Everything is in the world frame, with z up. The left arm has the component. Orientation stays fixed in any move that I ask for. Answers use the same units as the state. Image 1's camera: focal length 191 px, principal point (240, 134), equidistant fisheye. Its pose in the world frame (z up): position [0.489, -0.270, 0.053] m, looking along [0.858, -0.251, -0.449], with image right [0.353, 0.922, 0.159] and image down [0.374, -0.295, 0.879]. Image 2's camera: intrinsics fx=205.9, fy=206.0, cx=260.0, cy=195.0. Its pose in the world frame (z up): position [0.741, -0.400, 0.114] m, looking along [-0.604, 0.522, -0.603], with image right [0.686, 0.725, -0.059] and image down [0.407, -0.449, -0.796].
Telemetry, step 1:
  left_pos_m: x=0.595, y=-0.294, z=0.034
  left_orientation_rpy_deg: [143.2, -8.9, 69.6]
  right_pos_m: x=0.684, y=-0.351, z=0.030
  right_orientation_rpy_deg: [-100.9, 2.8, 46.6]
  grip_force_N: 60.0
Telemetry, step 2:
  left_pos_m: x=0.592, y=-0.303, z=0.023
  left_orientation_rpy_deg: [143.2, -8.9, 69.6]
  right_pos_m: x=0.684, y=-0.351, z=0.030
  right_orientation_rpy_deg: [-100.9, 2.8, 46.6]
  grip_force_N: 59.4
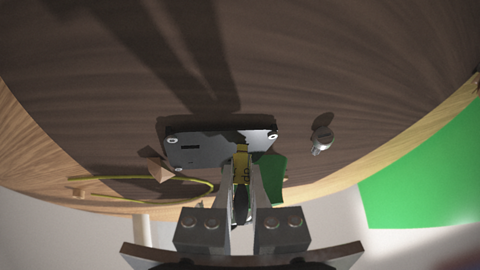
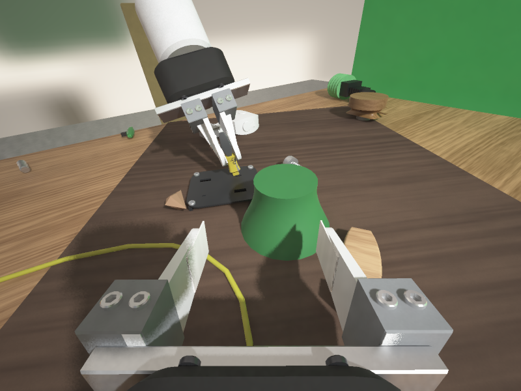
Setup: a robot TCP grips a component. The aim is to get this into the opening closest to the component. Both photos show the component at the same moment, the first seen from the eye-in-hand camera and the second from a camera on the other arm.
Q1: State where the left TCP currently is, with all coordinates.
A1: x=0.592, y=-0.303, z=0.023
